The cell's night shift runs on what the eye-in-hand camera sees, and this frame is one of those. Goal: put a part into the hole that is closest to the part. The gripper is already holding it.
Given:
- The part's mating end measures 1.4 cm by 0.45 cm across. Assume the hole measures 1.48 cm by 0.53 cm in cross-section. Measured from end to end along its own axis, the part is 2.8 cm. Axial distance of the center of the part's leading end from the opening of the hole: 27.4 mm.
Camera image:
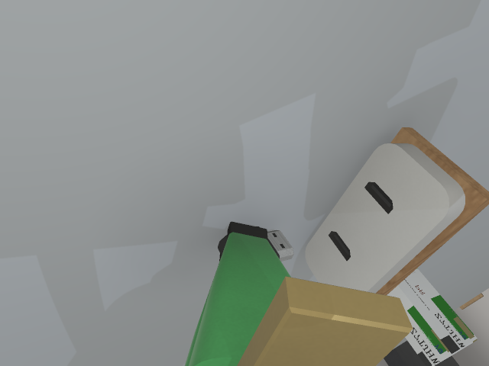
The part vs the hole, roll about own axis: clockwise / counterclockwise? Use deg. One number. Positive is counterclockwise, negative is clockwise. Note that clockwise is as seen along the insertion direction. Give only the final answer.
6
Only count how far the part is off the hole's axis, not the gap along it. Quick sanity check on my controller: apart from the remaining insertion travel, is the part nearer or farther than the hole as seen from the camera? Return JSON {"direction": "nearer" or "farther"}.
{"direction": "farther"}
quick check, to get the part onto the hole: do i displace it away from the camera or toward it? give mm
toward the camera, 3 mm
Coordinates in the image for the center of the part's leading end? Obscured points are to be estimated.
[284, 242]
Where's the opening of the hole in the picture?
[340, 244]
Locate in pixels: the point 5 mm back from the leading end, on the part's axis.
[275, 244]
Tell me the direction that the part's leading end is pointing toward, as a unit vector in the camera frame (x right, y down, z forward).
[0.86, -0.08, 0.51]
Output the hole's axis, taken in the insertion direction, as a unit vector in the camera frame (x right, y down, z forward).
[0.85, -0.06, 0.52]
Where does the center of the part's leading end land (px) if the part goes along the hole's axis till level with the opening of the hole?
[332, 233]
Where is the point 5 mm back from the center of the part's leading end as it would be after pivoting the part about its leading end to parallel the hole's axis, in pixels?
[275, 244]
